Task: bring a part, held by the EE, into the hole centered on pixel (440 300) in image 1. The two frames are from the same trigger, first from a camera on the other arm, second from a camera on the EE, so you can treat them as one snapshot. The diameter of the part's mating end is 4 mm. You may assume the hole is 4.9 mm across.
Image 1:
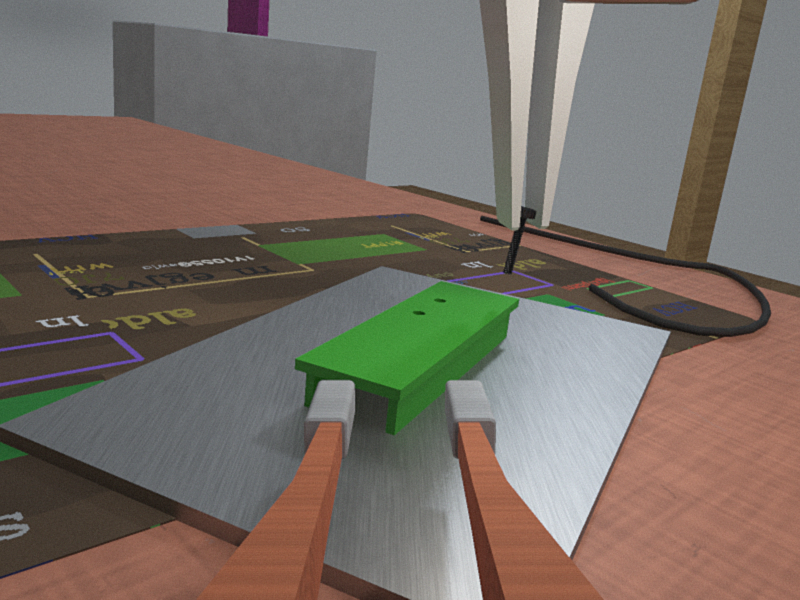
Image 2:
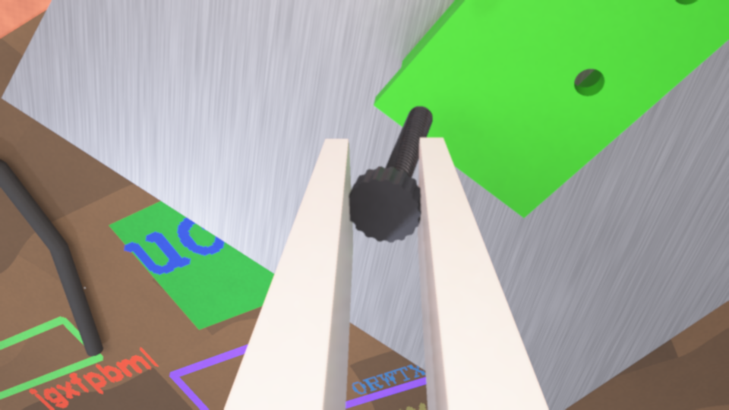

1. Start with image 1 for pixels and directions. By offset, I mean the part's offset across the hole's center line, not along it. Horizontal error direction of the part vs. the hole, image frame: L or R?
R

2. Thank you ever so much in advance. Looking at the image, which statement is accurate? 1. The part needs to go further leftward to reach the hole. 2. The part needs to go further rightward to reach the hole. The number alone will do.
1

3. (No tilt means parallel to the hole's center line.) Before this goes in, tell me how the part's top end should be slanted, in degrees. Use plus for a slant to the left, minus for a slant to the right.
+6.6°

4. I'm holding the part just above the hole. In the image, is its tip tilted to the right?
No

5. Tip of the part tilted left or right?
Left

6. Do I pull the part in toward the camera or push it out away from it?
Pull it in toward the camera, 10 mm.

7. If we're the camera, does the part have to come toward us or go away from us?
toward us

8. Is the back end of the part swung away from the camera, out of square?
Yes
